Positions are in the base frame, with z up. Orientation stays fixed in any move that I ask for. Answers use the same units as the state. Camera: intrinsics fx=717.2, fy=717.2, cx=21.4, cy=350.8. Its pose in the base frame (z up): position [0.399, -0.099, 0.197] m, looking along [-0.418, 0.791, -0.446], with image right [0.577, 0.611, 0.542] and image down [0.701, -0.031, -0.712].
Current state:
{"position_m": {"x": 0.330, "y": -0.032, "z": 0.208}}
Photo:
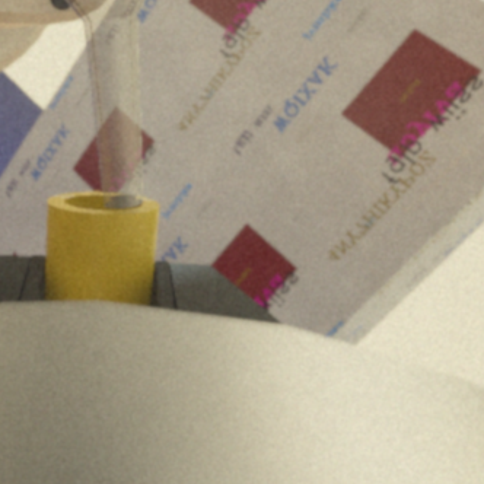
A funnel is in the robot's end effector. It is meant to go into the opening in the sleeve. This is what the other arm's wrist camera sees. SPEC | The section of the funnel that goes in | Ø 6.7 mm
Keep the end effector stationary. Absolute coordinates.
{"x": 0.330, "y": -0.032, "z": 0.208}
